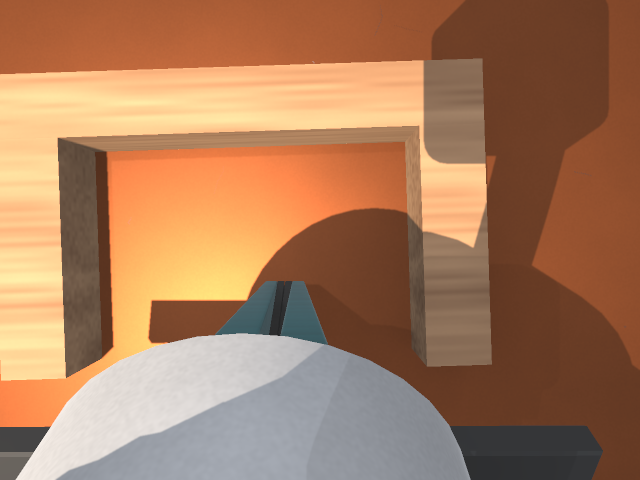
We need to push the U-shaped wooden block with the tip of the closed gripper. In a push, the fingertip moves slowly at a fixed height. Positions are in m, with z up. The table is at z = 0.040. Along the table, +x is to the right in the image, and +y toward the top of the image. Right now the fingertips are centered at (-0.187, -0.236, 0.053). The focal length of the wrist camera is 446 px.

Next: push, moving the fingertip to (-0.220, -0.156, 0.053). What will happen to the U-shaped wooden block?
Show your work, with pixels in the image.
The push goes from (285, 286) to (171, 4).
In the image, it goes mostly up.
The center of mass is at (245, 179).
The push's line passes through the center of mass.
Pushing up, through the center of mass, slides it with almost no turn.
Answer: It slides along with almost no turn.

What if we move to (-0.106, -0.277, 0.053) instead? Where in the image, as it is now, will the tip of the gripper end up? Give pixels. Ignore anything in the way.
(567, 429)

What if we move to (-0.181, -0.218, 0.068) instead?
(306, 219)

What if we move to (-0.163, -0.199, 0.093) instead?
(392, 120)
